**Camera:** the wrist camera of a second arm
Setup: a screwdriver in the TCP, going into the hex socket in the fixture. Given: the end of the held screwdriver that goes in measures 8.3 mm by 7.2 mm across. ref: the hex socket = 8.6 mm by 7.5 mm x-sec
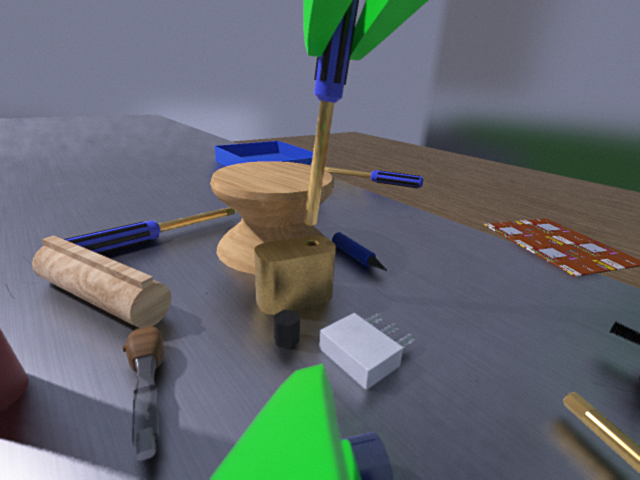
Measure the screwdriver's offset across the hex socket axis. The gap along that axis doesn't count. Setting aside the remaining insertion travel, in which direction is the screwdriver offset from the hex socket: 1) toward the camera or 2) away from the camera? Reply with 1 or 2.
2
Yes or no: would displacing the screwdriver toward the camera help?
Yes
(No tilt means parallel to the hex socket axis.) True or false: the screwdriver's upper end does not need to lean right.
true
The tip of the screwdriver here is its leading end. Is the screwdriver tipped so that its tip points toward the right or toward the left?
Its tip points toward the left.
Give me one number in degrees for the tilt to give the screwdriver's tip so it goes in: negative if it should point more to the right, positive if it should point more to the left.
-6°
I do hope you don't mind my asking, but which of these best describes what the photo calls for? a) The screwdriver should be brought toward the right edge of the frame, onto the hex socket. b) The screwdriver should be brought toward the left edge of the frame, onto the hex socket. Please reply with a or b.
a
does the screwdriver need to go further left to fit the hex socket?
no
